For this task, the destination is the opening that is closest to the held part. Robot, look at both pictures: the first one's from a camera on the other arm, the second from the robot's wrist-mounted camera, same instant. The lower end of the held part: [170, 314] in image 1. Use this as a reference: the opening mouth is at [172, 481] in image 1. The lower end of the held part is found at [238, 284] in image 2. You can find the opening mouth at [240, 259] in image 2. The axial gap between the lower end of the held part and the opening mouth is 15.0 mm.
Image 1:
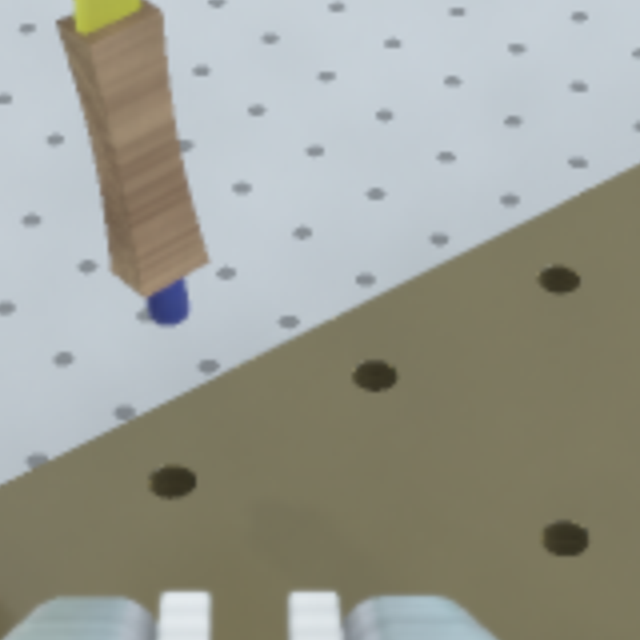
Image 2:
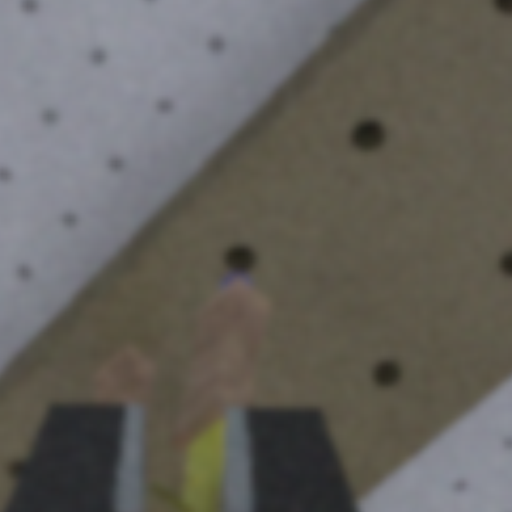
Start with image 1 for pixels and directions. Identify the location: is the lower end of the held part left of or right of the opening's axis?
right
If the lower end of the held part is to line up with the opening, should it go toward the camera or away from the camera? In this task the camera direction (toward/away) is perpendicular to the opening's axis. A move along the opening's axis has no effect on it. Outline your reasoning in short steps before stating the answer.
Image 1: tip at [170, 314], opening at [172, 481]
Image 2: tip at [238, 284], opening at [240, 259]
Let g be the gap along the axis, d the offset away from image 1's camera, and s the offset to the right in image 1
s ≈ 0.9 mm
In image 1 it looks 14.2 mm out along the axis: 0.71 g + 0.7 d = 14.2
In image 2 it looks 2.9 mm out along the axis: 0.49 g - 0.85 d - 0.21 s = 2.9
Solving: g = 15.0 mm, d = 5.0 mm
Answer: toward
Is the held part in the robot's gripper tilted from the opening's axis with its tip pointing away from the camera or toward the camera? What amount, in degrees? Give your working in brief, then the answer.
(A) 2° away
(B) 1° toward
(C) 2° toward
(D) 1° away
If it were straight, the held part would be seen about 50° from end-on
It's seen about 51° from end-on
Its back end leans 51 - 50 = 1° away from the camera, so its tip points toward the camera
Answer: B
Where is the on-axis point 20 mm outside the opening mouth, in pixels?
[159, 307]
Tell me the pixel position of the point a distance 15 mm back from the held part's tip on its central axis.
[141, 173]
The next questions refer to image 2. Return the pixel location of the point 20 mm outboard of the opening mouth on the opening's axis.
[244, 344]
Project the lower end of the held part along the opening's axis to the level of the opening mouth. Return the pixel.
[236, 224]
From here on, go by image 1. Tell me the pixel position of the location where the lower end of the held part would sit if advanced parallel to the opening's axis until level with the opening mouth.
[179, 441]
